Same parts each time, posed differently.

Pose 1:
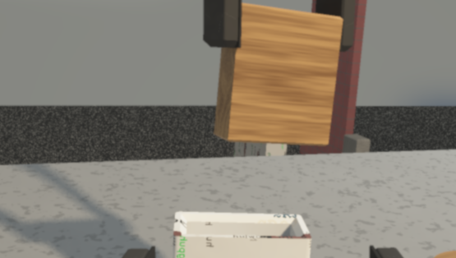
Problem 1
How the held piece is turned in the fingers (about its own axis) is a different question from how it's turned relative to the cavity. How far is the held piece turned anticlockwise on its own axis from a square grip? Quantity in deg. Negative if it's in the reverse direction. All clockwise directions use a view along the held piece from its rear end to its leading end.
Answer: -8
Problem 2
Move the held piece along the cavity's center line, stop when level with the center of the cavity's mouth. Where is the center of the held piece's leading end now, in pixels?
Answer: (265, 226)
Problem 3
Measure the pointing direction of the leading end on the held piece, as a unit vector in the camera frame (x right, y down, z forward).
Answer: [-0.10, 0.98, 0.18]
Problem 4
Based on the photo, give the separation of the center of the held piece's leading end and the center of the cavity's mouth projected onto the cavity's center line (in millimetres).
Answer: 29.0

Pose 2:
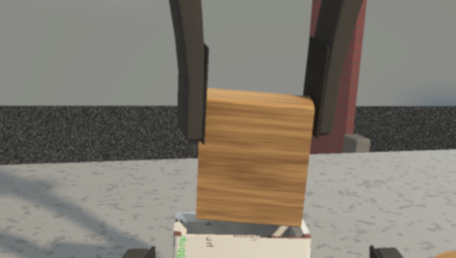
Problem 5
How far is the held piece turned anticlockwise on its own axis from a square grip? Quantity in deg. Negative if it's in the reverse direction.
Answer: -20
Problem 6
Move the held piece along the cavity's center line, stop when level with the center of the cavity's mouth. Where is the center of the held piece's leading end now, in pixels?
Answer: (248, 224)
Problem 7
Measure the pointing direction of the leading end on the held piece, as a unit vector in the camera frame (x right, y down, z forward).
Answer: [-0.08, 0.93, 0.37]
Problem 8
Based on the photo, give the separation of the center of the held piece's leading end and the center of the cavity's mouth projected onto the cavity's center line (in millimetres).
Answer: 3.2

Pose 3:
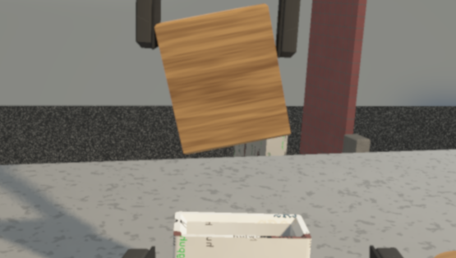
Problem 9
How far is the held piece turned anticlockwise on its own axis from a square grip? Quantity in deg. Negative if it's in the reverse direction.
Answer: 0
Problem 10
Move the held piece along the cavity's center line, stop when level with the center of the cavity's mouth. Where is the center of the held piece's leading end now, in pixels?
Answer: (233, 222)
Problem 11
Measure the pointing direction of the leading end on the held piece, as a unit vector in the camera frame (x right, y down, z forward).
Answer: [0.18, 0.94, 0.29]
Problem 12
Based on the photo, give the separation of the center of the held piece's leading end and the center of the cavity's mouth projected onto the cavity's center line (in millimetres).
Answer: 27.8

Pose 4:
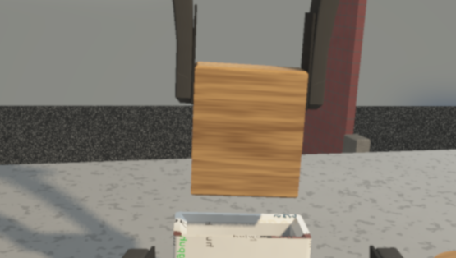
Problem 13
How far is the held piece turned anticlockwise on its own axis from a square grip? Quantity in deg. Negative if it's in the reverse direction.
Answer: 0
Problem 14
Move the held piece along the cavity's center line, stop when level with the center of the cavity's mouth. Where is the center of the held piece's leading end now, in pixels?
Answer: (241, 224)
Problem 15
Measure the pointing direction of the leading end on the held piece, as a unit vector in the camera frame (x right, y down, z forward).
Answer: [-0.07, 0.96, 0.26]
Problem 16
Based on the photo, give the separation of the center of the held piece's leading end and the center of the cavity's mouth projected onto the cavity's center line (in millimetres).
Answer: 11.6
